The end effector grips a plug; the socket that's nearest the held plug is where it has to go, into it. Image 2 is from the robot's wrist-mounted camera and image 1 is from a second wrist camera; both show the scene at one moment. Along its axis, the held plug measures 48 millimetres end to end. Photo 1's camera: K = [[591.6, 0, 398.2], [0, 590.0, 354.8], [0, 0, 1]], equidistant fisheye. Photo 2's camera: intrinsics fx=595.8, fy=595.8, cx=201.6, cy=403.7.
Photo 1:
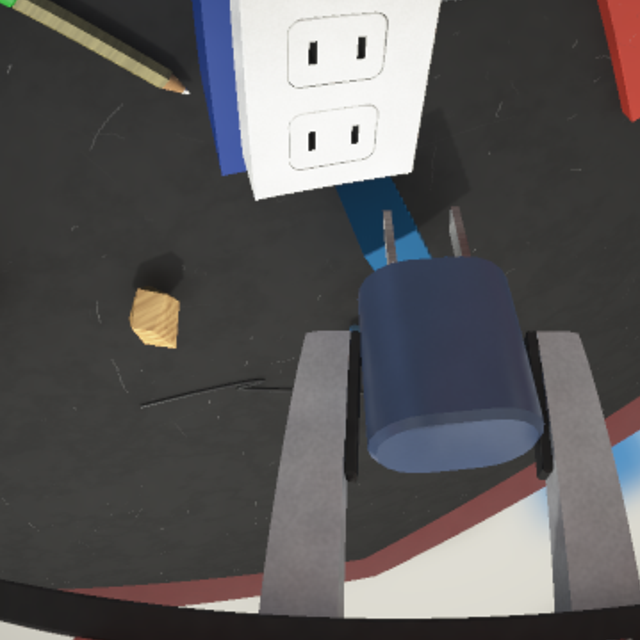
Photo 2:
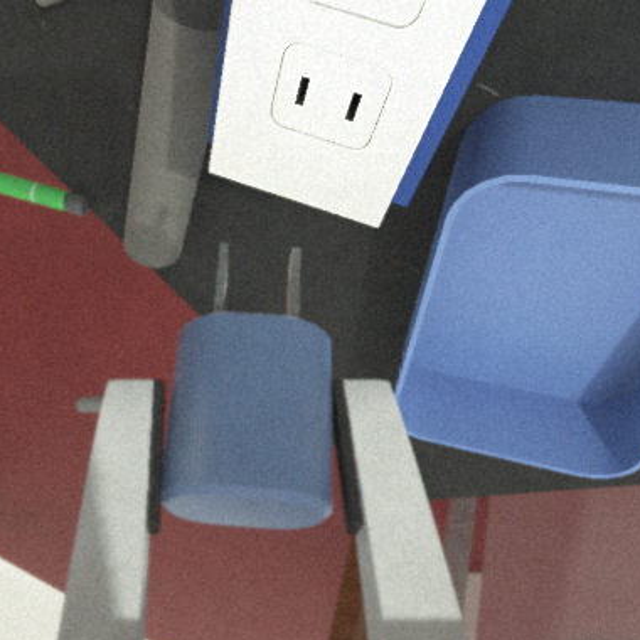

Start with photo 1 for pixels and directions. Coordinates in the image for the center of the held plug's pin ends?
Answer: (420, 219)
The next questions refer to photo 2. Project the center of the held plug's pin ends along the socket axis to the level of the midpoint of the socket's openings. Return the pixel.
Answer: (332, 85)
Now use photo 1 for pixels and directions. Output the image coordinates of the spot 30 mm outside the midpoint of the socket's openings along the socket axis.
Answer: (374, 115)
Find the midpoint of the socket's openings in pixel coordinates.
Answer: (337, 50)
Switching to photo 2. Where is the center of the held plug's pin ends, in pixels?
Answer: (259, 255)
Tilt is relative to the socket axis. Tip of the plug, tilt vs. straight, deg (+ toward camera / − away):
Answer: 3.3°
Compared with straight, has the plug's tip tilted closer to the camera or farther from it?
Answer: Closer to the camera.
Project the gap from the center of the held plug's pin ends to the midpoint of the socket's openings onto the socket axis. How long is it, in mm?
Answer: 59.5 mm
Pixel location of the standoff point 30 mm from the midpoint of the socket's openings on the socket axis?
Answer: (295, 174)
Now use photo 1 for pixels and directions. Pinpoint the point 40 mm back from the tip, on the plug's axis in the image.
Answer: (450, 400)
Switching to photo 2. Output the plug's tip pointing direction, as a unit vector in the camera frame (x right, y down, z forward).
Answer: [0.09, -0.89, 0.44]
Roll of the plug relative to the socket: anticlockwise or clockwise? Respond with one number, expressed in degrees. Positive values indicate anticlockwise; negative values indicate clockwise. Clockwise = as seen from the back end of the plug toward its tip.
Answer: 6.2
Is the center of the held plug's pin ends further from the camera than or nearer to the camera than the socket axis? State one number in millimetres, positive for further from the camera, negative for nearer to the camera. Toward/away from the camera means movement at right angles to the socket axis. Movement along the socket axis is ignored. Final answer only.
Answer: -3.4
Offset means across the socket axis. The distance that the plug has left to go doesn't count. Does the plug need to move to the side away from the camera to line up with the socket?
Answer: Yes
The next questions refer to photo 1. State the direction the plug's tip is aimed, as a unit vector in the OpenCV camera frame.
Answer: [-0.09, -0.81, 0.58]
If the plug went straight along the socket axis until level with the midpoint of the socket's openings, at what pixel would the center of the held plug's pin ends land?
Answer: (336, 61)
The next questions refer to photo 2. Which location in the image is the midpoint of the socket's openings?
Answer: (327, 99)
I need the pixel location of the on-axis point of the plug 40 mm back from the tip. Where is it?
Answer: (247, 461)
